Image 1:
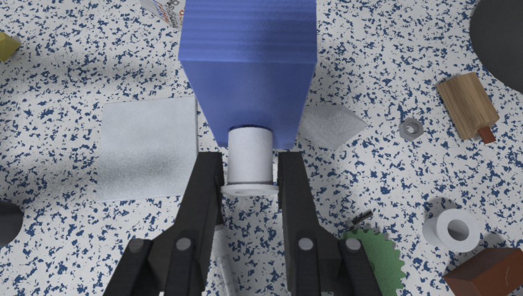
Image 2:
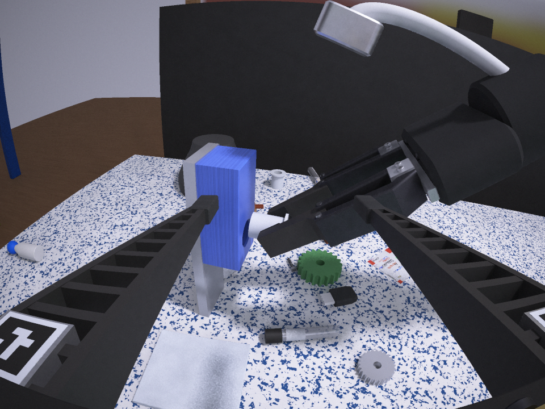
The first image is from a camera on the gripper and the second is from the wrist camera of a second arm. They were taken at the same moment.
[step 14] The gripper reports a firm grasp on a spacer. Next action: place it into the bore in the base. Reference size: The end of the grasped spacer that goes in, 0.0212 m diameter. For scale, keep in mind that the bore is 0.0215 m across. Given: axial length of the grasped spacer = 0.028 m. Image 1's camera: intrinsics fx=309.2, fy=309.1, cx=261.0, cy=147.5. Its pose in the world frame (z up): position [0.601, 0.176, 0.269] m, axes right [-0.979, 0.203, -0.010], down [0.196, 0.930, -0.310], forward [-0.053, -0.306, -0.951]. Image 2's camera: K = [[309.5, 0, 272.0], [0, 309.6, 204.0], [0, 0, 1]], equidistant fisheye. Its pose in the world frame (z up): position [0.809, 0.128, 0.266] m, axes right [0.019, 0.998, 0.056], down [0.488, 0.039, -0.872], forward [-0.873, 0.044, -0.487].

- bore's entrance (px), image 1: (250, 133)
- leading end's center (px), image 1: (250, 134)
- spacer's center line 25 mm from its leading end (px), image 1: (250, 185)
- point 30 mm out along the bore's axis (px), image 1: (247, 191)
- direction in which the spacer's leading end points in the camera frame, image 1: [-0.01, -0.97, 0.25]
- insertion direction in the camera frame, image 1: [0.04, -0.95, 0.31]
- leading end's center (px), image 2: (251, 224)
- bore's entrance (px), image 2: (246, 233)
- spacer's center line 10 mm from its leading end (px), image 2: (263, 226)
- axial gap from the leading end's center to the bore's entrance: 3.8 mm
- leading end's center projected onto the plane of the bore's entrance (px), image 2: (246, 223)
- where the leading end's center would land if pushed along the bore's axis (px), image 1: (250, 126)
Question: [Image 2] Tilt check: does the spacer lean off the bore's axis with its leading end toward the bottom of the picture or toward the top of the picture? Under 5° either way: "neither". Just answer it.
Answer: neither
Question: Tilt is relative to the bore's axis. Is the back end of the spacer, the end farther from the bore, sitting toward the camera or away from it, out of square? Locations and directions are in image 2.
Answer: Away from it
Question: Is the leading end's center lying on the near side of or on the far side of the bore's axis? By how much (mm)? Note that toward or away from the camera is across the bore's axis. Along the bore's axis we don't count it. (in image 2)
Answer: near side, 4.6 mm
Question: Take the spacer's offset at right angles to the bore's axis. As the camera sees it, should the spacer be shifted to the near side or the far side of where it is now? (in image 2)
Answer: the far side
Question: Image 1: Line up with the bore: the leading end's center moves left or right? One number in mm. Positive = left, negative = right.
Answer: +0.1
